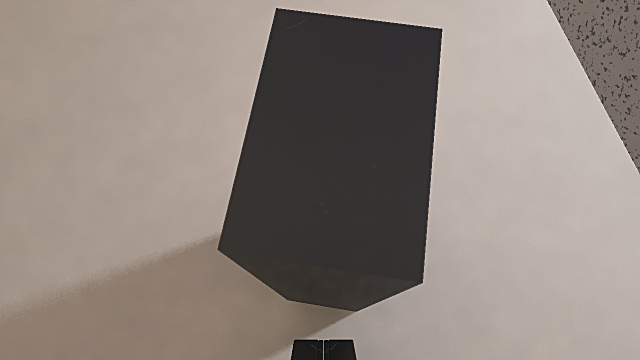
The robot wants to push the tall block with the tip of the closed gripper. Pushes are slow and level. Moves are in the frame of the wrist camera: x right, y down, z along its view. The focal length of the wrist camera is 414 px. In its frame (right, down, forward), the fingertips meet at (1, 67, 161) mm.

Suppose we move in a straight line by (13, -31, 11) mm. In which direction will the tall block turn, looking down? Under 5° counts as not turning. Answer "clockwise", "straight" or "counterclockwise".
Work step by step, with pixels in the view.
The push goes from (323, 351) to (354, 266).
In the view, it goes mostly up.
The center of mass is at (332, 221). Projected to the push's height, it's at (329, 250).
The push's line passes right of the center of mass.
Pushing up, right of the center of mass, turns it counterclockwise.
Answer: counterclockwise
